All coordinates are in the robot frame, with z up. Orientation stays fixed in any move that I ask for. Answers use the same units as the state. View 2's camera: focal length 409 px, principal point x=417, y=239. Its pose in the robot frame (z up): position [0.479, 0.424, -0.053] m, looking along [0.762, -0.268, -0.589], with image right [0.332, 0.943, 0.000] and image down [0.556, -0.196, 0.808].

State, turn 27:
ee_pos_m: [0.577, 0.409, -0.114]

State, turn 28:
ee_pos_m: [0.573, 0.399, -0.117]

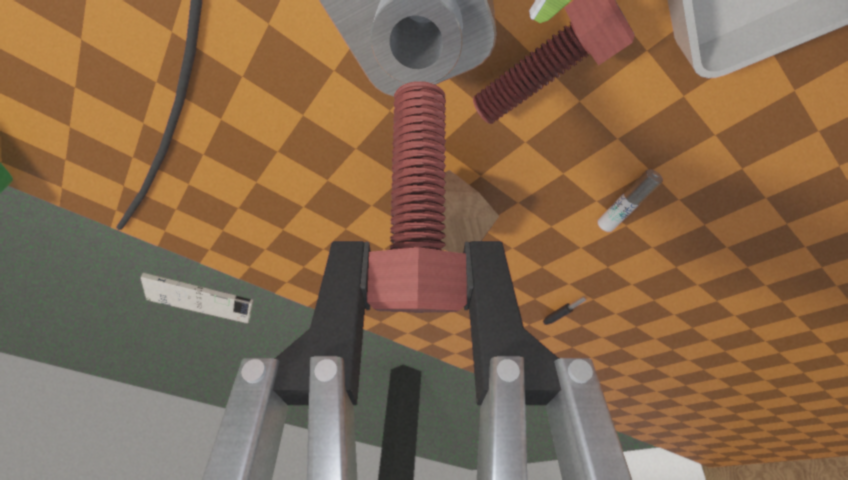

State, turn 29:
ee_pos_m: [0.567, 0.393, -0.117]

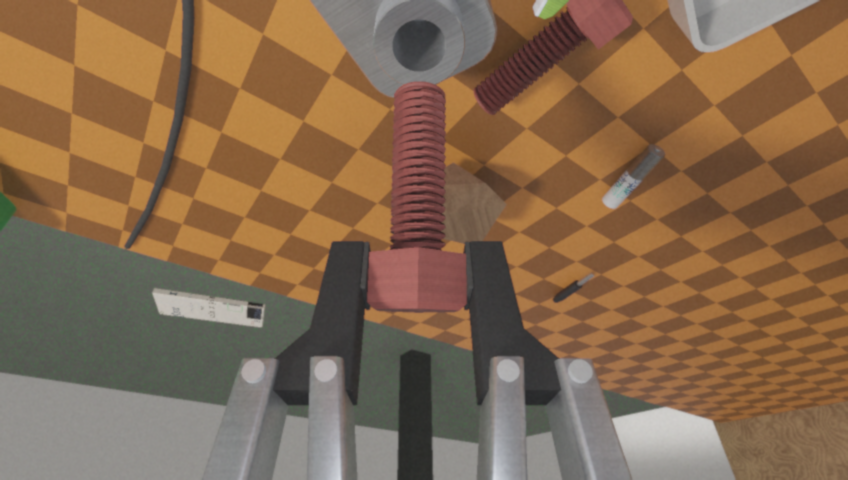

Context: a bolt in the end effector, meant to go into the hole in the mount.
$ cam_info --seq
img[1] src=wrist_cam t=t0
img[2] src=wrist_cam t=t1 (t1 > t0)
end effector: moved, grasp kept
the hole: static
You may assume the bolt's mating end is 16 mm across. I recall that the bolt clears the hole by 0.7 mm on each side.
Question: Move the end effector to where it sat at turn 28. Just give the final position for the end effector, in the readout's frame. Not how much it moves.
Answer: [0.573, 0.399, -0.117]
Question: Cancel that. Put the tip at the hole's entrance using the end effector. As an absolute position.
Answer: [0.563, 0.394, -0.137]
